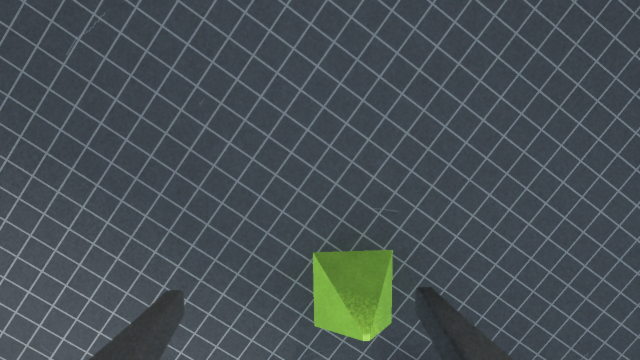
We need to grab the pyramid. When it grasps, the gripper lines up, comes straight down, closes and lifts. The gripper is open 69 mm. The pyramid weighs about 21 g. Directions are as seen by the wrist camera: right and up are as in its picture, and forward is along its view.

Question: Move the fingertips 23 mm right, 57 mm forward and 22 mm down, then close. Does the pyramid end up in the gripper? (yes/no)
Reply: yes

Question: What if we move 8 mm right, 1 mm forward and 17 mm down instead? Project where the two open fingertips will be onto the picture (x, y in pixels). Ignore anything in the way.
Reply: (211, 358) and (440, 353)
